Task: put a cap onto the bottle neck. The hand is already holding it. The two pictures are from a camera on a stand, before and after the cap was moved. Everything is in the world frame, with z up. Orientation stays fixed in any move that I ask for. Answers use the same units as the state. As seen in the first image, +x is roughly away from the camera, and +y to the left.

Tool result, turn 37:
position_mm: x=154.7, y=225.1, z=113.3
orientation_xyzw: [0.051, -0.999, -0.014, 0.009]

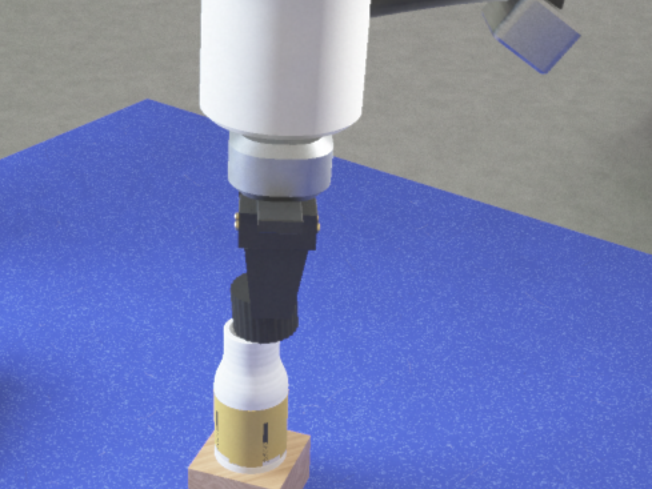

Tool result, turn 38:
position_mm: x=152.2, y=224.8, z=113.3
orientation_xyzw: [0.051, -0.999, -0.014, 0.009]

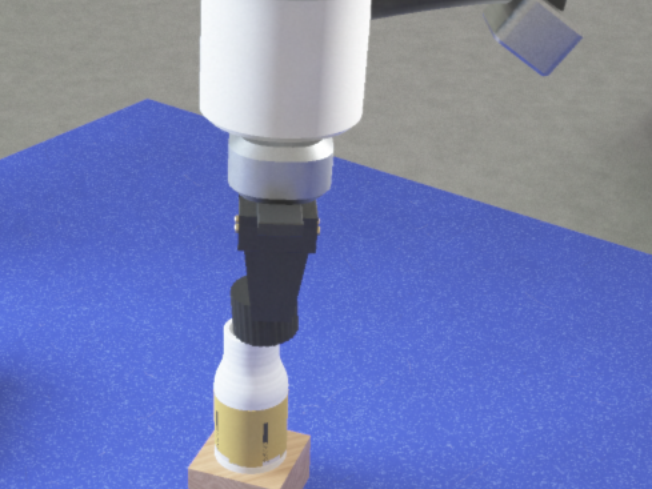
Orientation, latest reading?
[0.051, -0.999, -0.014, 0.009]
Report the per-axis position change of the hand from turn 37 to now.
x=-2.5, y=-0.3, z=0.0
